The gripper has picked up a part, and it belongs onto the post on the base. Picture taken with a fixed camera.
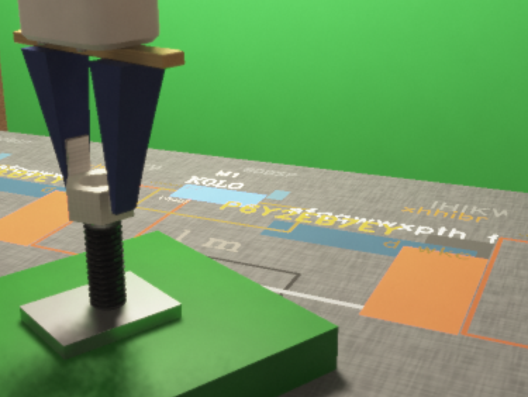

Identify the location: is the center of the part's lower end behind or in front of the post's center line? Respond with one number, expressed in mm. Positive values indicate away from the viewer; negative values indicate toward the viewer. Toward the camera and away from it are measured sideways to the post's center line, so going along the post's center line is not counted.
0.0
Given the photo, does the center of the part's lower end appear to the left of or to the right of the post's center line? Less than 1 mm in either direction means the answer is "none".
none
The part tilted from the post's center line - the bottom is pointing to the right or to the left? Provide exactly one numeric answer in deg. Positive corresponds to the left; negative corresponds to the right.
0
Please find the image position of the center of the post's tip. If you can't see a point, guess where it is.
(102, 221)
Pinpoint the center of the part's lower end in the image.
(101, 212)
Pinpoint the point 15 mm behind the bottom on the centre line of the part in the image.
(99, 183)
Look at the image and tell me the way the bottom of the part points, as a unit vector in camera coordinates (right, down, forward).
[0.06, 0.95, 0.31]
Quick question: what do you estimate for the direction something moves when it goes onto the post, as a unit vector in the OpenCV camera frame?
[0.05, 0.95, 0.32]
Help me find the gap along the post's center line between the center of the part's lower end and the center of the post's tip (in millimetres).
4.8 mm
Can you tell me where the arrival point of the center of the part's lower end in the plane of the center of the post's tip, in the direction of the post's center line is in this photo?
(102, 221)
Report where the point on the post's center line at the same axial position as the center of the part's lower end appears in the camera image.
(101, 212)
